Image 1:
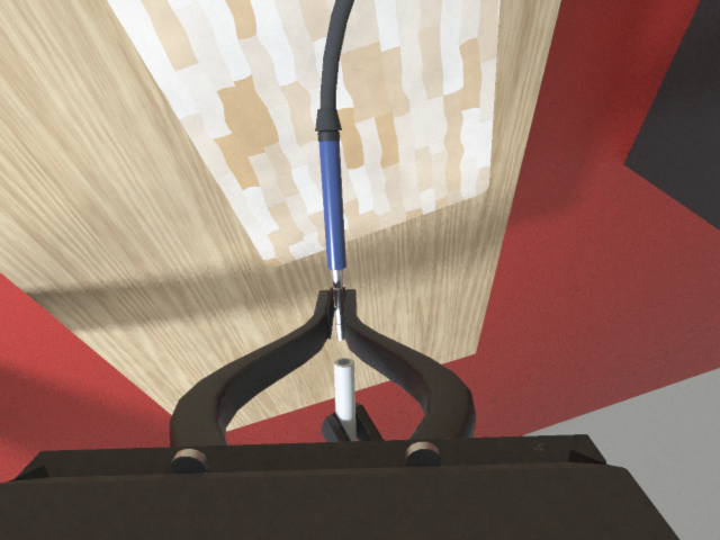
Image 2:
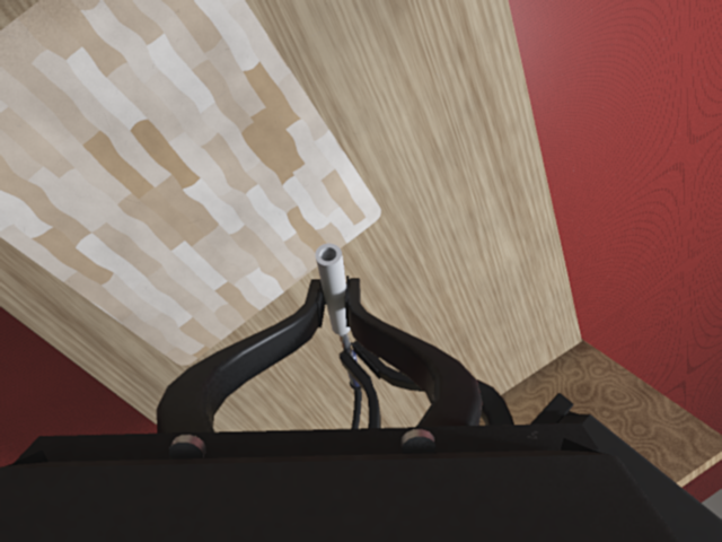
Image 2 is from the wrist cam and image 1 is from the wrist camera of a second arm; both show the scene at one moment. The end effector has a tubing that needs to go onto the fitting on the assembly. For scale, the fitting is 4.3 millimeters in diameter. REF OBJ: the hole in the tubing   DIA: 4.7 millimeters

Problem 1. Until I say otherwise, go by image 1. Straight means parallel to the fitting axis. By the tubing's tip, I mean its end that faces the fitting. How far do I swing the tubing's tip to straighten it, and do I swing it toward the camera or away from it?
2.7°, toward the camera

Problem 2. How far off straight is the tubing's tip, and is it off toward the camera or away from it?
2.7°, away from the camera

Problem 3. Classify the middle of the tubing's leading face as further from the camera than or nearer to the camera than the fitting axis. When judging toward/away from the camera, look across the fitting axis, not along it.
Nearer

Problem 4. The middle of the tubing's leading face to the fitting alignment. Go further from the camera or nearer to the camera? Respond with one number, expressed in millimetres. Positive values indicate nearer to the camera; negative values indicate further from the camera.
-1.2

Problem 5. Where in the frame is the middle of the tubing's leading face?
(344, 361)

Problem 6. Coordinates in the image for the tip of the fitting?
(341, 338)

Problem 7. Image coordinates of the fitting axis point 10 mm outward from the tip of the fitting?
(342, 363)

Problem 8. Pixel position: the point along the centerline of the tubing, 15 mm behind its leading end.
(345, 398)

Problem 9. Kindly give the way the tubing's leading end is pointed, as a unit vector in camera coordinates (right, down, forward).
[-0.02, -0.97, -0.24]

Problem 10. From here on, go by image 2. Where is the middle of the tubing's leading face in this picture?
(341, 326)

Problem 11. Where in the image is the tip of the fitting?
(342, 332)

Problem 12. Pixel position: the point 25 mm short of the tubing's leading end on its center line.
(335, 296)

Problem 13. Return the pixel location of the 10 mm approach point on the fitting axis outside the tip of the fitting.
(339, 322)

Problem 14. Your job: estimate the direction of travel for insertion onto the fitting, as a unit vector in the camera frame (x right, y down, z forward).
[0.07, 0.54, 0.84]

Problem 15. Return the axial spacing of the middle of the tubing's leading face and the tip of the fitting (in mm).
8.8 mm

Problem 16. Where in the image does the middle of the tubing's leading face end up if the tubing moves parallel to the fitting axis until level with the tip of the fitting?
(343, 335)

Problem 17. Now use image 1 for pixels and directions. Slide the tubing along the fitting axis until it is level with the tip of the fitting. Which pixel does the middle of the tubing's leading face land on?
(342, 339)

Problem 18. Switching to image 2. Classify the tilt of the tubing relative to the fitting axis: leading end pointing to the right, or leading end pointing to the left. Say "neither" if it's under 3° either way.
neither

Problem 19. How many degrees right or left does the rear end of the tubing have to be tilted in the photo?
2.3° left.

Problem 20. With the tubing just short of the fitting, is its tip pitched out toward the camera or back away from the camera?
Back away from the camera

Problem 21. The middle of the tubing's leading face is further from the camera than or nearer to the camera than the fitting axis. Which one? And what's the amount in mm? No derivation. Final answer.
Nearer, 1.3 mm

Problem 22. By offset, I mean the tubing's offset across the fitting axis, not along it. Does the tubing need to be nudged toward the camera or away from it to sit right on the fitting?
Away from it
